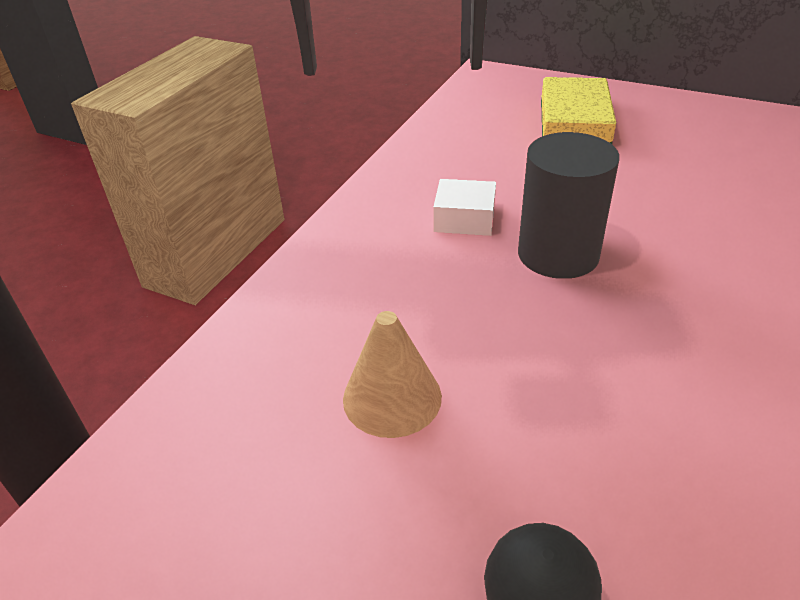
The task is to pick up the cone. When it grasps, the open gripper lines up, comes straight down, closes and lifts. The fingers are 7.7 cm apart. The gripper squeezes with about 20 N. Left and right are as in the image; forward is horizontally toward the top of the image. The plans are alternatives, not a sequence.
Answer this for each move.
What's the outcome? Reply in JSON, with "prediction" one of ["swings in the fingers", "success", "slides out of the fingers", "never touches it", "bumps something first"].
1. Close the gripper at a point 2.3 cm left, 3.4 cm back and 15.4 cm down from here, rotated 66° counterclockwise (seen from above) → {"prediction": "slides out of the fingers"}
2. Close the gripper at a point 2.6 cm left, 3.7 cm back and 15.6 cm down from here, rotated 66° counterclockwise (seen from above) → {"prediction": "slides out of the fingers"}
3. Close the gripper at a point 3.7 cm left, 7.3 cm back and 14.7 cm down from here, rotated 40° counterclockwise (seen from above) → {"prediction": "bumps something first"}
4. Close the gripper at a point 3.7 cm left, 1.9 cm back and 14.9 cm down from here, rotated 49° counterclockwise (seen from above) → {"prediction": "never touches it"}
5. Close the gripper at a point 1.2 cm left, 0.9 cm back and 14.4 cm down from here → {"prediction": "never touches it"}
